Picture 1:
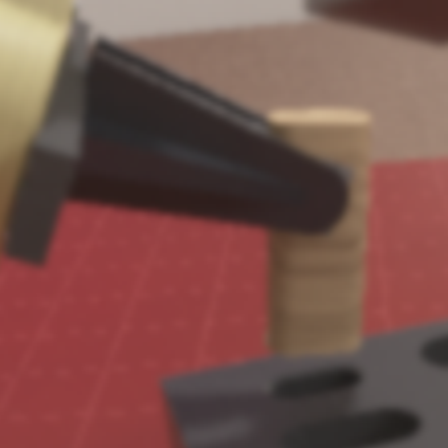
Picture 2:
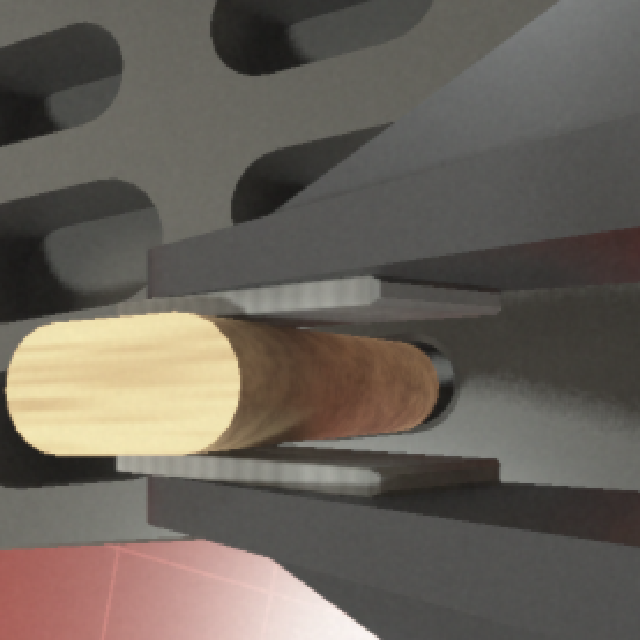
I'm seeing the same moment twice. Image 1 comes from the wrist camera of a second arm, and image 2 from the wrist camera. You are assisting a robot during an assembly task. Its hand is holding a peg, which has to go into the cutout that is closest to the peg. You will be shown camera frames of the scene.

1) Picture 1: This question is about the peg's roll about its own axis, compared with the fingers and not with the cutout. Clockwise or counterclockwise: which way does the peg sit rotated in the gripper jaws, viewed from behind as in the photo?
Counterclockwise
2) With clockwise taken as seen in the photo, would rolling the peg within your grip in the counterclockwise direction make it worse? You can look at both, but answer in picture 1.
Yes
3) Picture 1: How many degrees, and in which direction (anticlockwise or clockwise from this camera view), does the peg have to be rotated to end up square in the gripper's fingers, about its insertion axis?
2°, clockwise
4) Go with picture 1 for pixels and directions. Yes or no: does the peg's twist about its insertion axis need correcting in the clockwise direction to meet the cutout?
No
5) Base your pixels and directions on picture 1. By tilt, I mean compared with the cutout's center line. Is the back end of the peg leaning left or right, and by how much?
Right, 7°
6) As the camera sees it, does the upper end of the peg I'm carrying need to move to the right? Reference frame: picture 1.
No
